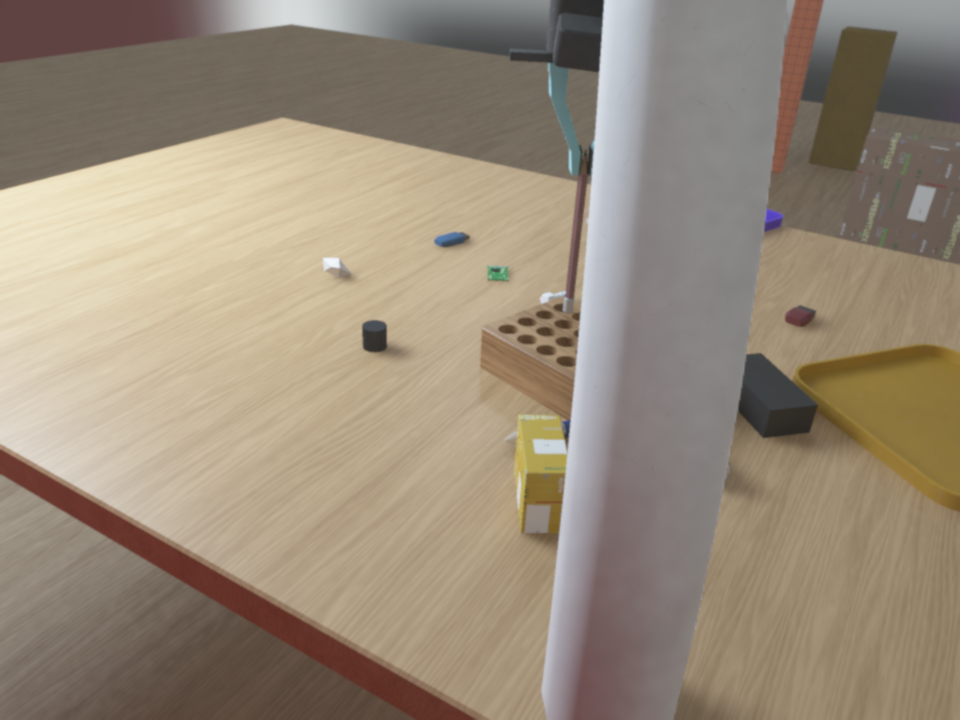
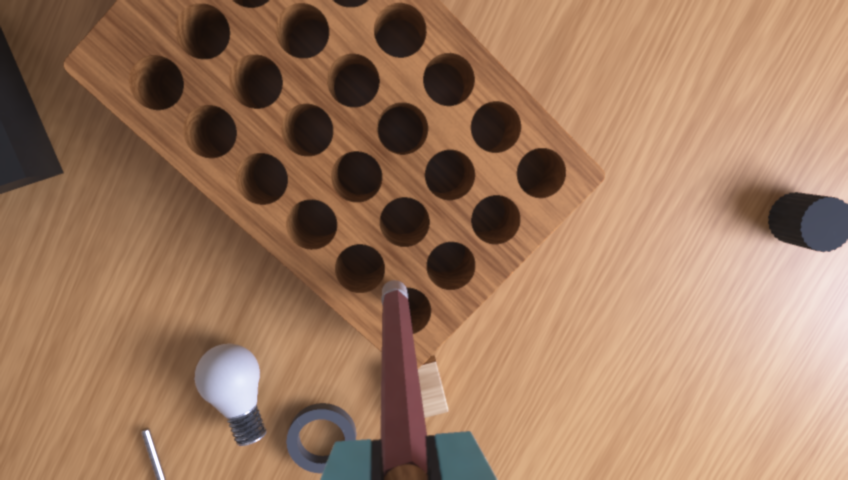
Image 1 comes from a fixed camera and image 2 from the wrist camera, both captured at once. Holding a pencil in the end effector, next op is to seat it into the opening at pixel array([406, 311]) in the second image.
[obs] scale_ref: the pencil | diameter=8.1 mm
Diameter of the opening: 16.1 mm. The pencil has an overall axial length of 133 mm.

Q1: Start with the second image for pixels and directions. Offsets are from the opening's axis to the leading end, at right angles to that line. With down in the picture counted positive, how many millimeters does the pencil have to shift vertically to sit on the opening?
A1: 6.7 mm
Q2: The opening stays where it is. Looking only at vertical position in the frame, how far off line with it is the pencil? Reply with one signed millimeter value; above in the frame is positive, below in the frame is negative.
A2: +6.7 mm
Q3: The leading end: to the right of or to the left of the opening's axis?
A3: left
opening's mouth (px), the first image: (562, 307)
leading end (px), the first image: (567, 311)
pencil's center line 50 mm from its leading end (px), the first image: (574, 254)
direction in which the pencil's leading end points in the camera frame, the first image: [-0.05, 0.87, 0.50]
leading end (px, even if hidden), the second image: (394, 291)
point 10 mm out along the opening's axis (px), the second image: (407, 320)
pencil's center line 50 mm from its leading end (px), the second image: (397, 341)
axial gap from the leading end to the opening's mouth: 0.1 mm
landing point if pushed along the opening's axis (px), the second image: (394, 291)
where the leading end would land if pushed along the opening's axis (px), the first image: (567, 311)
